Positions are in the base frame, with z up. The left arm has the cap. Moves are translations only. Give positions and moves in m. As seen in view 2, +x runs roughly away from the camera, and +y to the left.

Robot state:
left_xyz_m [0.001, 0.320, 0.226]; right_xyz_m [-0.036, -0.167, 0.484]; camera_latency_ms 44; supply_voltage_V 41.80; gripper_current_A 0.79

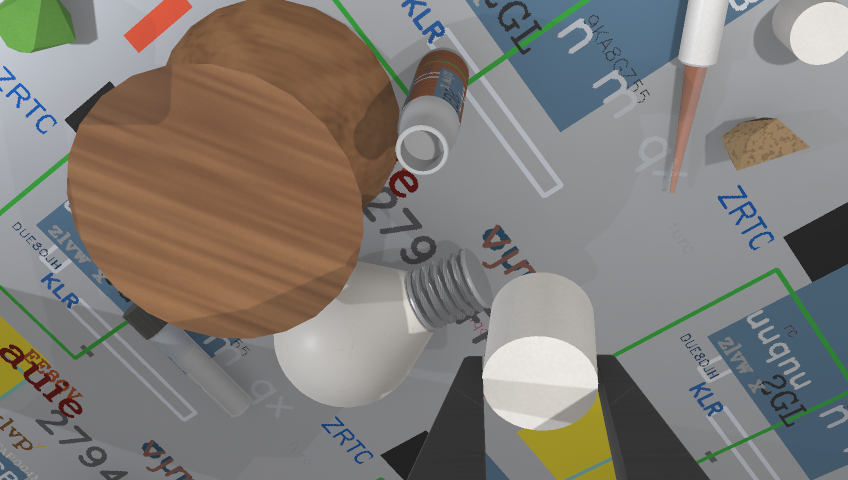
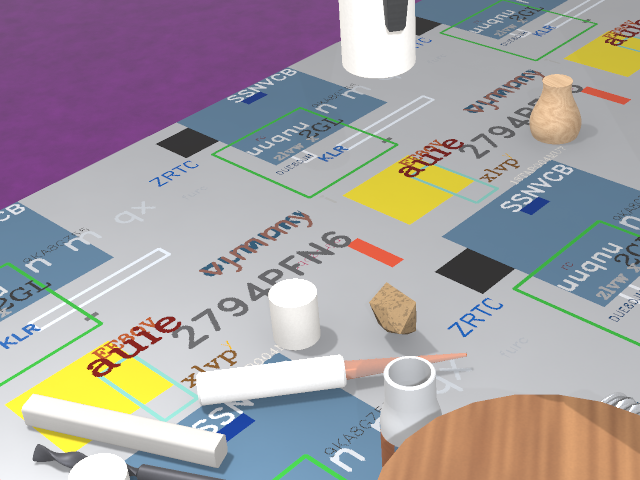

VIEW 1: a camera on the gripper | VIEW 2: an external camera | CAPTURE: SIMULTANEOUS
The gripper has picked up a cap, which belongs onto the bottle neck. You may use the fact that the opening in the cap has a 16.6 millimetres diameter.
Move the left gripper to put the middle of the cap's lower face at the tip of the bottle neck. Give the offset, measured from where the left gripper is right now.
[-0.033, -0.003, -0.088]
